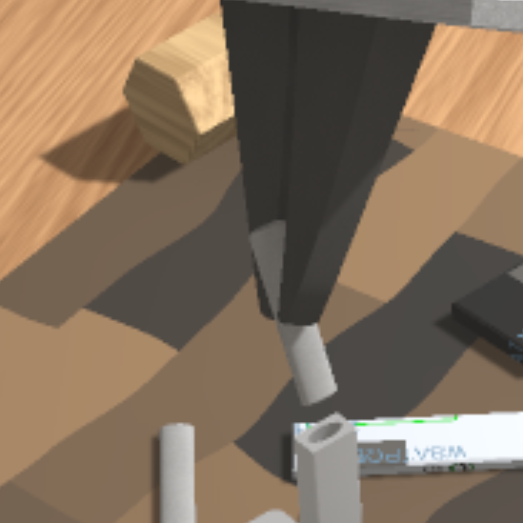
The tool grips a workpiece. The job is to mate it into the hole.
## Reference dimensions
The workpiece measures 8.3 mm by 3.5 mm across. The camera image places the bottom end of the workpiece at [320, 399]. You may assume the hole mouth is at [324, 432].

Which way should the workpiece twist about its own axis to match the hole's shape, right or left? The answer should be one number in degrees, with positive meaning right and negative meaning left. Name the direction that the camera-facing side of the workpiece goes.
4

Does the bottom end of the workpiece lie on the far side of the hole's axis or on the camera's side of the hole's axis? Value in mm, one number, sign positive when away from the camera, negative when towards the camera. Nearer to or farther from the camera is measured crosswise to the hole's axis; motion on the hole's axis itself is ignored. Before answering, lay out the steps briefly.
Leading end at [320, 399], hole at [324, 432]
Gap along the axis ≈ 8.5 mm
Pushed straight in, it lands at [322, 430]
Its miss has a component of 1.8 px away from the camera
Scale that way ≈ 3.23 px/mm
Offset = 1.8 / 3.23 = 0.6 mm
Answer: 0.6

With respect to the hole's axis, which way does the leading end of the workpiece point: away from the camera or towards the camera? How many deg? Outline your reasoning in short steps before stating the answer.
If it were straight, the workpiece would be seen about 50° from end-on
It's seen about 68° from end-on
Its top leans 68 - 50 = 18° away from the camera, so its leading end points towards the camera
Answer: Towards, 18 degrees

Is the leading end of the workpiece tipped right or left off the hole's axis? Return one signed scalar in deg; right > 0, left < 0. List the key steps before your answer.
Leading end at [320, 399]
30 mm back along its center line: [277, 264]
If it were straight, that would be at [311, 281]
The difference has a component of 32.7 px left
At about 5.12 px/mm, that's 32.7 / 5.12 = 6.4 mm
Its top leans asin(6.4 / 30) = 12° that way, so its leading end points right
Answer: 12
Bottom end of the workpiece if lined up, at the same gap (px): [322, 400]
